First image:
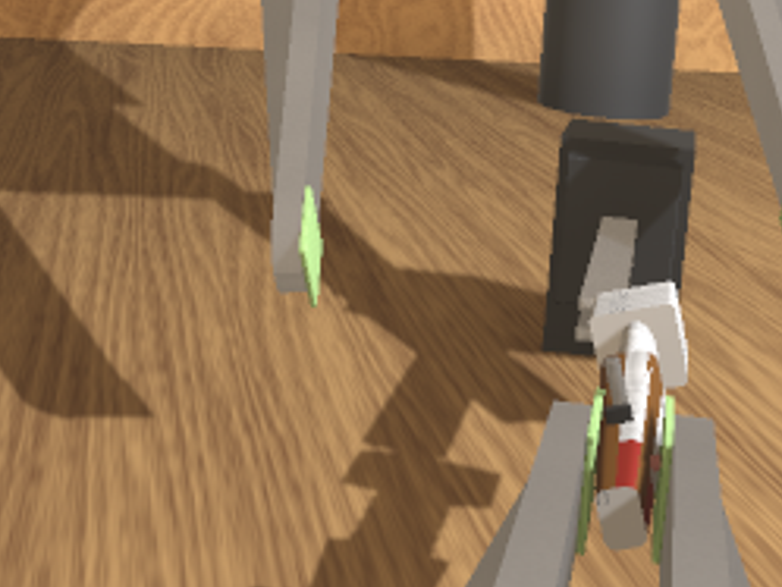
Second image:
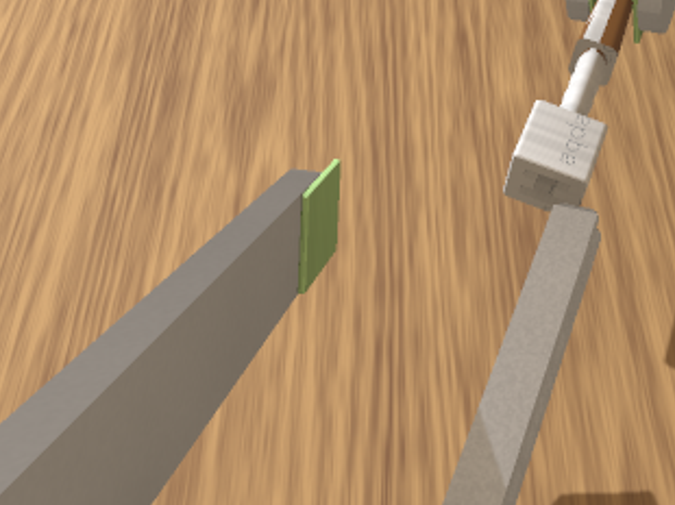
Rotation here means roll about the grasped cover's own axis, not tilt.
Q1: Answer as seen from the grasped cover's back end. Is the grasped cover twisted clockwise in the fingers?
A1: no
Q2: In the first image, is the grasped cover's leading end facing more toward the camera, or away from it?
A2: away
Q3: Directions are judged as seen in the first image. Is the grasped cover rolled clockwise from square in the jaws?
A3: no
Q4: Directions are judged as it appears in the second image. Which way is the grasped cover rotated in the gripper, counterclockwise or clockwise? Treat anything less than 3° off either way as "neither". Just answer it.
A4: clockwise
